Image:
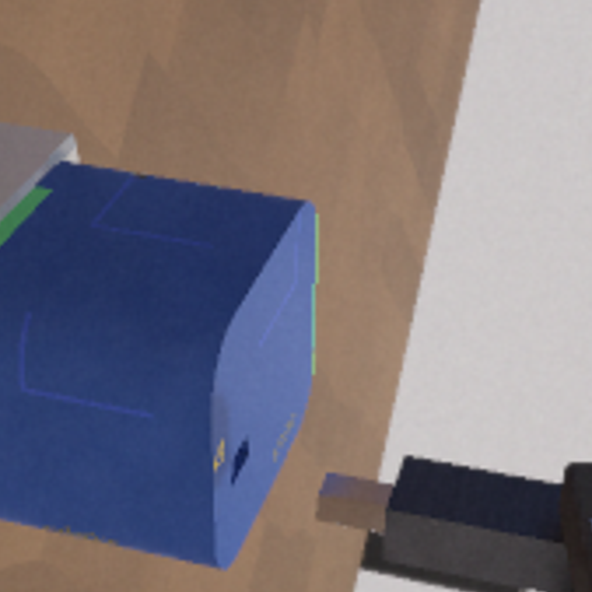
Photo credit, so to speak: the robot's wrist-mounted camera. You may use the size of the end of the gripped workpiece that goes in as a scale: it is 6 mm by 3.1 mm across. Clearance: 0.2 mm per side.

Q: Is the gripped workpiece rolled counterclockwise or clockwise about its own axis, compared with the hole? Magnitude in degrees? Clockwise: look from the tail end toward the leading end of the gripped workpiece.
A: Unclear from this view: probably between 22° clockwise and 7° counterclockwise. A closer look or another angle would help.
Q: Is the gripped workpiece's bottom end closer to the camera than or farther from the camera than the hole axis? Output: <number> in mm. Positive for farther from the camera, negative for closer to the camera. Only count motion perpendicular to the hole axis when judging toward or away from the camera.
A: -2
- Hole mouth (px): x=240, y=458
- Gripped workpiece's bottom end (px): x=322, y=492
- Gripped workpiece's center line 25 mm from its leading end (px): x=554, y=538
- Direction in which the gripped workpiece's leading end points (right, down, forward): [-0.96, -0.17, 0.20]
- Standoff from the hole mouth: 10 mm
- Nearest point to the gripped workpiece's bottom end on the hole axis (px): x=329, y=477
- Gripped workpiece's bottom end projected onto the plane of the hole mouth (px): x=231, y=473
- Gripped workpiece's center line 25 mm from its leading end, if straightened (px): x=553, y=541
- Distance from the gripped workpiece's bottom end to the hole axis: 3 mm
